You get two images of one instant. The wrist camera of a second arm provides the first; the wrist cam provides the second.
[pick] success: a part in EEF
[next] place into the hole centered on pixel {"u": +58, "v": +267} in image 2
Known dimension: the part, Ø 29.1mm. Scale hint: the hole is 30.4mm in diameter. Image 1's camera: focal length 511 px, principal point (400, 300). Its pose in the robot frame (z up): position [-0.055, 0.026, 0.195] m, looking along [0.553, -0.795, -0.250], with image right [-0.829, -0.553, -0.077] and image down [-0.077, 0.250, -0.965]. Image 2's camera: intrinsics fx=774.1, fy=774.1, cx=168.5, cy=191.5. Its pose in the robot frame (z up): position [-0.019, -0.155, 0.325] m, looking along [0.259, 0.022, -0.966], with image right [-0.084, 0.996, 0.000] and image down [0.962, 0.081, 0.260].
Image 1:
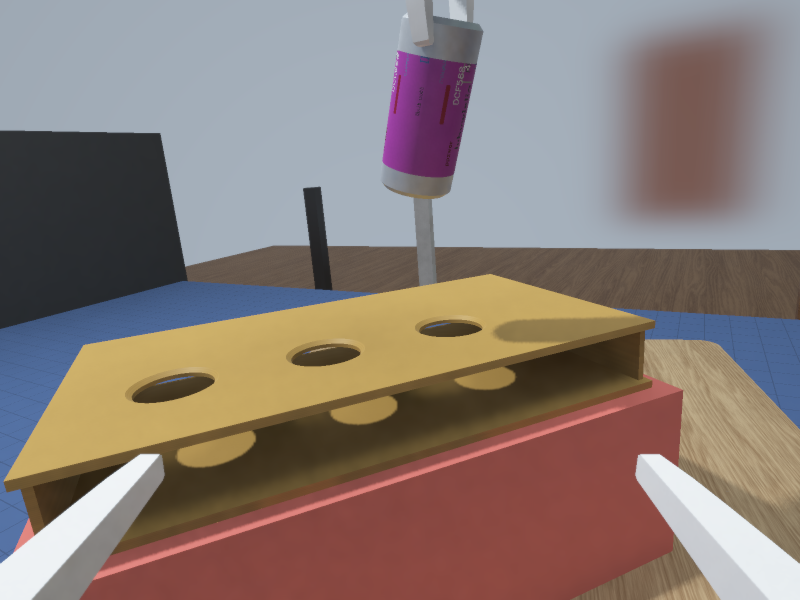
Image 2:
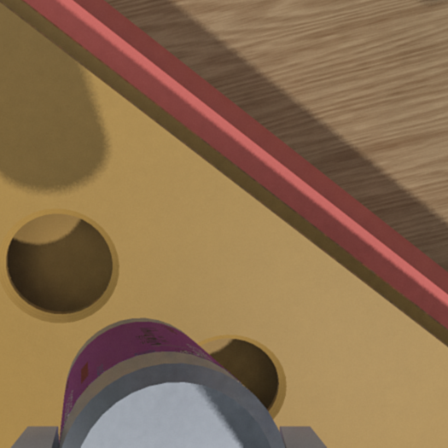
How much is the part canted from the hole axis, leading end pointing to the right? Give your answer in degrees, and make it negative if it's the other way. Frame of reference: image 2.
-2

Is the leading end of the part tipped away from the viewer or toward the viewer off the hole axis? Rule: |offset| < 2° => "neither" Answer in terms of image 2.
away

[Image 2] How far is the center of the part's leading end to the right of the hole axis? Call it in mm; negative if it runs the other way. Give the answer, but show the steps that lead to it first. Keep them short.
Leading end at (138, 390), hole at (58, 267)
Gap along the axis ≈ 66.5 mm
Pushed straight in, it lands at (147, 270)
Its miss has a component of 87.8 px to the right
Scale that way ≈ 3.55 px/mm
Offset = 87.8 / 3.55 = 24.7 mm
Answer: 24.7
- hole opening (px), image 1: (450, 325)
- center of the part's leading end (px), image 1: (414, 188)
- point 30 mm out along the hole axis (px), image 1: (446, 264)
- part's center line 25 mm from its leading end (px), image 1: (425, 125)
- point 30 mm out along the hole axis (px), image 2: (41, 310)
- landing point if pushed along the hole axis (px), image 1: (425, 342)
